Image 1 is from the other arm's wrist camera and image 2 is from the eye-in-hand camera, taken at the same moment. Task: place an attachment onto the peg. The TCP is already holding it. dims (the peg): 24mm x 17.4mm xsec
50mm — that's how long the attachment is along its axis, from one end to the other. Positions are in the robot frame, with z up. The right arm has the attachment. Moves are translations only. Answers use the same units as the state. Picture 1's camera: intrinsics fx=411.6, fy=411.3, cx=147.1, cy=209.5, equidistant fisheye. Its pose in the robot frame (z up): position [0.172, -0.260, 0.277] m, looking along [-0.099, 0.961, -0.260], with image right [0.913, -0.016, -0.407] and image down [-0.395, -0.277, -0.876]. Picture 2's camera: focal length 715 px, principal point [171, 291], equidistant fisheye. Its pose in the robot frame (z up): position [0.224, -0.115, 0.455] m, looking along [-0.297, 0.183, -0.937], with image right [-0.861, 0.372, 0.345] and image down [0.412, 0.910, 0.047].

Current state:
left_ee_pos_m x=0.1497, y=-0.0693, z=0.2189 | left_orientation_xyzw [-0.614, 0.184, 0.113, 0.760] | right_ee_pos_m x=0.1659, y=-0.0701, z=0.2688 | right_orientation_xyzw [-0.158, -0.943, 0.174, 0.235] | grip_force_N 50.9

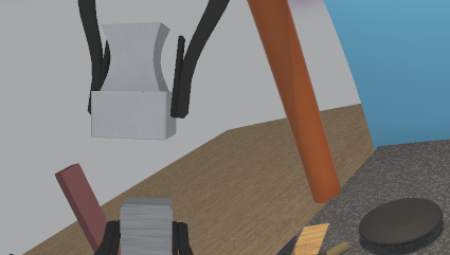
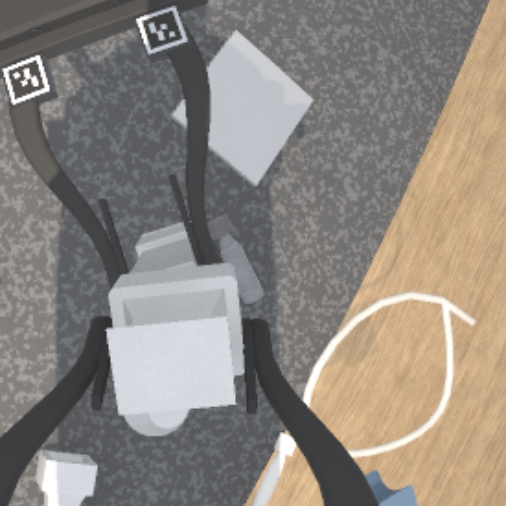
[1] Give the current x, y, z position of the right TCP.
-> x=0.1659, y=-0.0701, z=0.2688
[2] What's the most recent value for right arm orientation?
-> [-0.158, -0.943, 0.174, 0.235]
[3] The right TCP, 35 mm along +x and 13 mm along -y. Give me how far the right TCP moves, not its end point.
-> x=0.0350, y=-0.0130, z=0.0000
